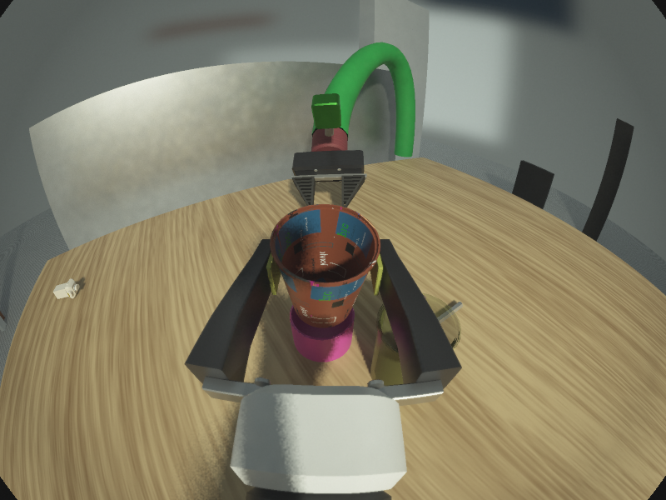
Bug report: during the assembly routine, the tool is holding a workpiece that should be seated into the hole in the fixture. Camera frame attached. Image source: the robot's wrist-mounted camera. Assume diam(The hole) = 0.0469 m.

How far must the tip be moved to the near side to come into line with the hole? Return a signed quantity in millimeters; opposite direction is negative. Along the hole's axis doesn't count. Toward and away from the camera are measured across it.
0.7
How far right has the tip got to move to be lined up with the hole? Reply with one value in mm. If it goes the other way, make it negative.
-0.8
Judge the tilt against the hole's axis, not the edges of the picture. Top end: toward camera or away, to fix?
away
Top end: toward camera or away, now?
toward
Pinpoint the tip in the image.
(322, 301)
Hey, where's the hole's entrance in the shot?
(321, 313)
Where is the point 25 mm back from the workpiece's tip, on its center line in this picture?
(323, 282)
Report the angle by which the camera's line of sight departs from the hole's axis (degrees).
40
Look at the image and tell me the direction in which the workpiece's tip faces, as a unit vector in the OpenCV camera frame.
[-0.05, 0.67, 0.74]
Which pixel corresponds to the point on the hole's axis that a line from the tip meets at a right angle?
(321, 302)
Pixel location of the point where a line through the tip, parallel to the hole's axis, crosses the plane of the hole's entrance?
(323, 312)
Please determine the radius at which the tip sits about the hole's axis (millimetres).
1.1
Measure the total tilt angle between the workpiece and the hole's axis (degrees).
13
